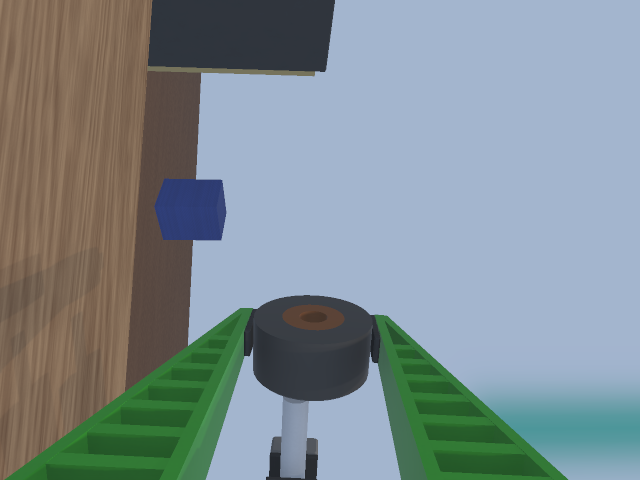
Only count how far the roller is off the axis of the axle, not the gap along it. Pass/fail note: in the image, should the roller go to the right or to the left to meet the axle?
To the left
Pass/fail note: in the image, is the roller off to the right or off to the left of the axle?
Off to the right
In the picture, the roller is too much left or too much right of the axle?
Too much right
